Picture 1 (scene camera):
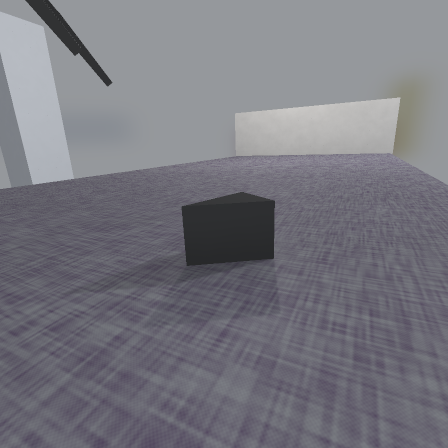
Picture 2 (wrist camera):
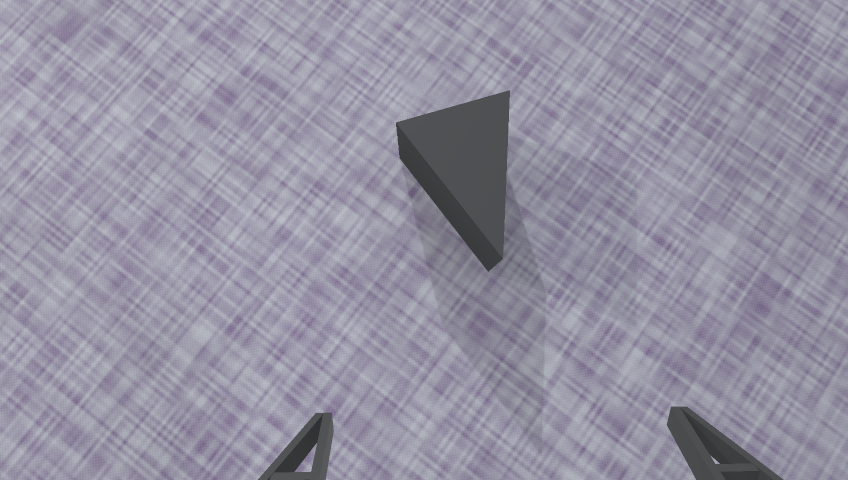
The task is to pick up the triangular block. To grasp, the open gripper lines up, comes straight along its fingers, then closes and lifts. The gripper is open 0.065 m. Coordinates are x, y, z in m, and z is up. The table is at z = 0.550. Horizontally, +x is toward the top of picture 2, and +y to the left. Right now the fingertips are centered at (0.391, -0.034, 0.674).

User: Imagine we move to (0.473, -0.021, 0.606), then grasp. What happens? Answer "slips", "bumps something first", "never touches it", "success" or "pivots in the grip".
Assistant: never touches it

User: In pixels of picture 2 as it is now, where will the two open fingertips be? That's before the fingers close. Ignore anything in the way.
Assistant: (330, 134) and (524, 132)

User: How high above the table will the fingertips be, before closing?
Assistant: 0.056 m

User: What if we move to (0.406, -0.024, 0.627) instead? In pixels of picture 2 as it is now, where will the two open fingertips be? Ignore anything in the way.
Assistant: (325, 339) and (557, 336)

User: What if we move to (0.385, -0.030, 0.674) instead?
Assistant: (311, 456) and (650, 450)

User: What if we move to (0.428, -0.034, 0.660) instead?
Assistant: (346, 240) and (631, 236)

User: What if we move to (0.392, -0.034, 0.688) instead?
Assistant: (322, 430) and (707, 423)

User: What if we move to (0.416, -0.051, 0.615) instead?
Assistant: (422, 304) and (636, 301)

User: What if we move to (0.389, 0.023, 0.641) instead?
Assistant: (125, 411) and (386, 406)
